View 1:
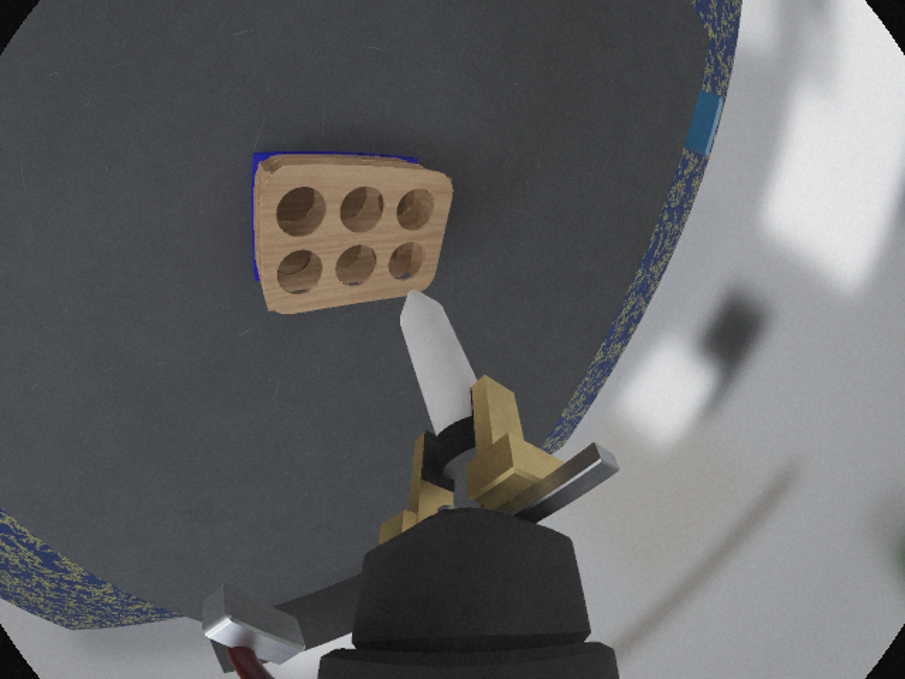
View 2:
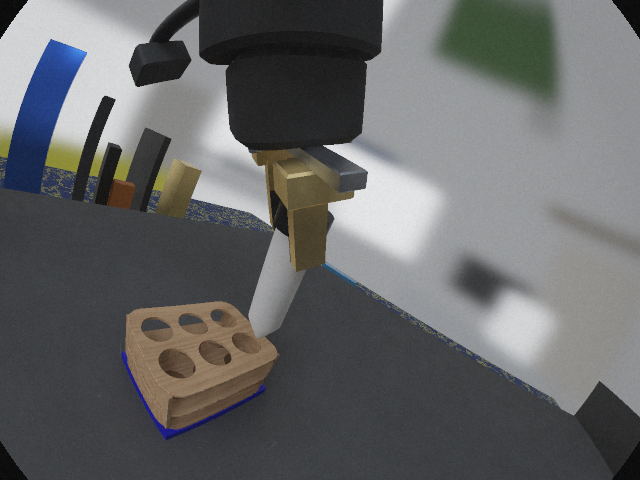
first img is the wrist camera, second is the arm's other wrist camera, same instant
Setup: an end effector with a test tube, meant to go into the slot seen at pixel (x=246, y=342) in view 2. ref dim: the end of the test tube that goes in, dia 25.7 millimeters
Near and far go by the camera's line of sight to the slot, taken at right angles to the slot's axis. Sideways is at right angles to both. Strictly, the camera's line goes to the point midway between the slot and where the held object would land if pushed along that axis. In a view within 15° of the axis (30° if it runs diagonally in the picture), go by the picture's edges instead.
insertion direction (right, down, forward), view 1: [-0.56, -0.57, 0.60]
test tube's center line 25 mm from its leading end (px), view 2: (266,316)
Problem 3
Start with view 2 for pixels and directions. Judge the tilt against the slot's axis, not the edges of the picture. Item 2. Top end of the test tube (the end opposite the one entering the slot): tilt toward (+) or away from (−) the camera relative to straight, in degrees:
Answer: 16°
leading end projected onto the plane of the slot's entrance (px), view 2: (250,353)
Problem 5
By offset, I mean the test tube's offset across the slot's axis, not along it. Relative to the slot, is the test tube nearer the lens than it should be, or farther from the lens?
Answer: Nearer
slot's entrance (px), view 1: (407,261)
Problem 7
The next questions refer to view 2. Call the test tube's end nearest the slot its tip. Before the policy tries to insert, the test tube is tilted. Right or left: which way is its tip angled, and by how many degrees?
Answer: Right, 3 degrees
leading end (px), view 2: (258,335)
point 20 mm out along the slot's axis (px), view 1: (422,274)
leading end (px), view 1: (413,293)
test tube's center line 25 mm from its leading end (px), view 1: (423,319)
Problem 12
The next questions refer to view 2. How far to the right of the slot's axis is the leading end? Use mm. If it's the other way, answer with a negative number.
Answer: +6.9
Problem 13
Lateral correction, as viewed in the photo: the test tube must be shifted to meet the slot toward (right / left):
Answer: Left
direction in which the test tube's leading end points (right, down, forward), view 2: [-0.37, 0.83, 0.42]
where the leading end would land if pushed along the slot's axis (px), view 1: (397,278)
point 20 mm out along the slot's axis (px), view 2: (253,326)
